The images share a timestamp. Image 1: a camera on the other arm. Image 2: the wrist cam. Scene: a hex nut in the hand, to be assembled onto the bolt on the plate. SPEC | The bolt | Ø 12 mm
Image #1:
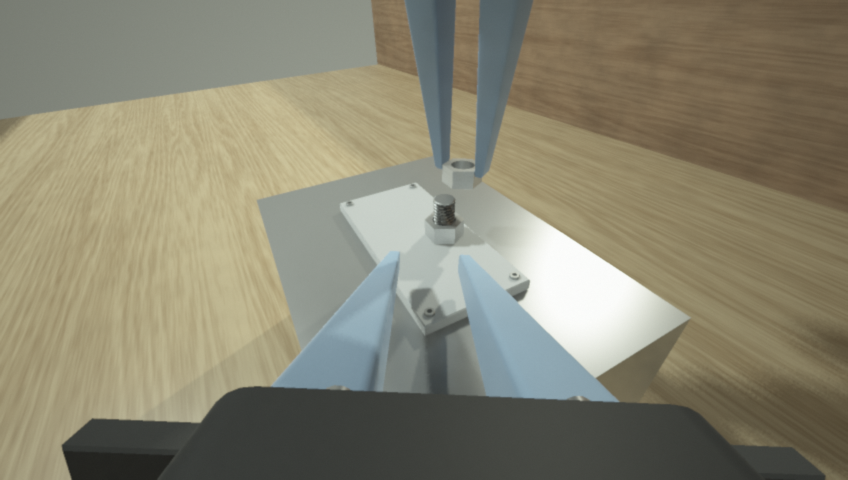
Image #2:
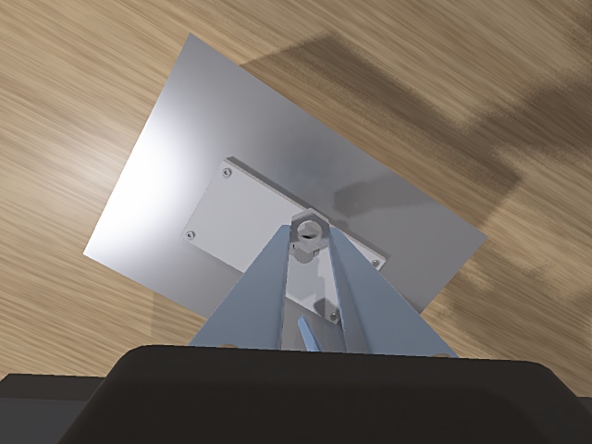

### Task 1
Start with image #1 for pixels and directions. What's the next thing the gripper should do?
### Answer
Tilt the hex nut's tail end 3° towards the camera, pivoting on its leading end. Move the hex nut 9.4 mm left and 14.4 mm towards the camera. Then slide it straight on.

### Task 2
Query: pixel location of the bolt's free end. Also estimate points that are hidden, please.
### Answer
x=444, y=198

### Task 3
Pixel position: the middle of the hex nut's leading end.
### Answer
x=461, y=182

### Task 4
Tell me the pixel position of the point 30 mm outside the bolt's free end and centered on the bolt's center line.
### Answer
x=444, y=144

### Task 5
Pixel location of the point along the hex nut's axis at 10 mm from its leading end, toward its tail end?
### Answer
x=462, y=165

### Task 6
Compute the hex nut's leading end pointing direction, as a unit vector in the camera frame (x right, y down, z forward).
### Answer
[0.01, 0.84, 0.55]

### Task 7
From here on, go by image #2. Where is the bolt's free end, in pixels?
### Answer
x=304, y=254

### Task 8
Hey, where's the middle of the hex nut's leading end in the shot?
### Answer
x=309, y=227

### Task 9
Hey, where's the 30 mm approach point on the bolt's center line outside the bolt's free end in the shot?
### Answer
x=304, y=280

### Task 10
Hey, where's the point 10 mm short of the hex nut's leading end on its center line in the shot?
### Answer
x=309, y=232

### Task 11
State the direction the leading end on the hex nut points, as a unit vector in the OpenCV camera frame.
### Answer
[0.00, -0.24, 0.97]

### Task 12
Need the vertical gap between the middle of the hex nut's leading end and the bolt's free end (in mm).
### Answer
2.6

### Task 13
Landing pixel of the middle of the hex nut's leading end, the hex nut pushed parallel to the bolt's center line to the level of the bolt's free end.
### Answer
x=308, y=225

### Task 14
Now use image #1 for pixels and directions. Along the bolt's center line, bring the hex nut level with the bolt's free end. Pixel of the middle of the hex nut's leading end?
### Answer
x=461, y=186
